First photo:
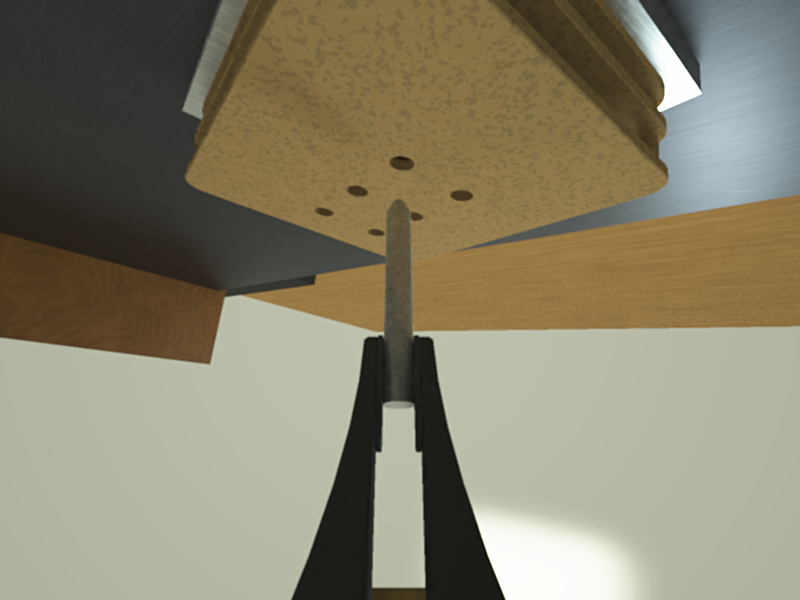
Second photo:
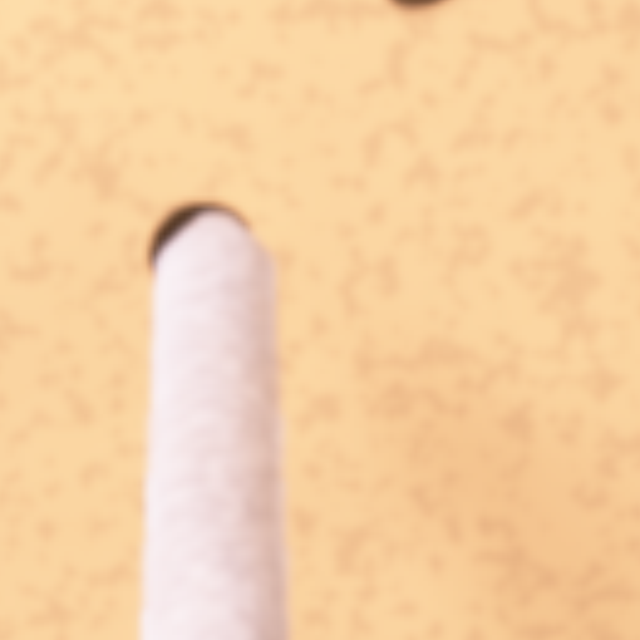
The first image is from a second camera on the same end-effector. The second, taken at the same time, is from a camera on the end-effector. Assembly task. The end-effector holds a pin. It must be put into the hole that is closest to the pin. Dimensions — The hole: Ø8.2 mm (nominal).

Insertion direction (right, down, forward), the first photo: [0.12, -0.97, 0.22]
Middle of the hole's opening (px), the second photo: (203, 254)
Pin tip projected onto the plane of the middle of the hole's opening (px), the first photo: (402, 172)
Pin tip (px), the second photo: (216, 236)
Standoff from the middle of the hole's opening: 11.2 mm
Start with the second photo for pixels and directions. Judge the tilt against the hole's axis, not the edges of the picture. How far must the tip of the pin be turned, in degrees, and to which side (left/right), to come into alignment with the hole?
11 degrees, left
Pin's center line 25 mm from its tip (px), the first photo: (398, 267)
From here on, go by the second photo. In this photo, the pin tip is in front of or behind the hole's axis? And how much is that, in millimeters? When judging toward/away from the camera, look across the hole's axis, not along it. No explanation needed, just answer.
4.8 mm in front
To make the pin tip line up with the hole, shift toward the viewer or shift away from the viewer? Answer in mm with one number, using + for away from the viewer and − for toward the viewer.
+4.8
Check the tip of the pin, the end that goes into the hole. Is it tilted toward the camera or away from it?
Toward the camera
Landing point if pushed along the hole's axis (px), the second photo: (198, 189)
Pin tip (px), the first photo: (398, 203)
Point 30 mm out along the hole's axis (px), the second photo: (257, 407)
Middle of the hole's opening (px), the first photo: (401, 163)
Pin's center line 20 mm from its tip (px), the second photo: (216, 416)
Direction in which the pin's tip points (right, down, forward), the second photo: [0.00, -0.65, 0.76]
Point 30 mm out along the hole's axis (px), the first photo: (390, 252)
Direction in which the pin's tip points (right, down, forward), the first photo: [0.00, -0.88, 0.47]
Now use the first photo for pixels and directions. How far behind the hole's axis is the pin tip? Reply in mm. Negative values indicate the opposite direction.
+5.0
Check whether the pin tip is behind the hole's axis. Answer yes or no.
Yes
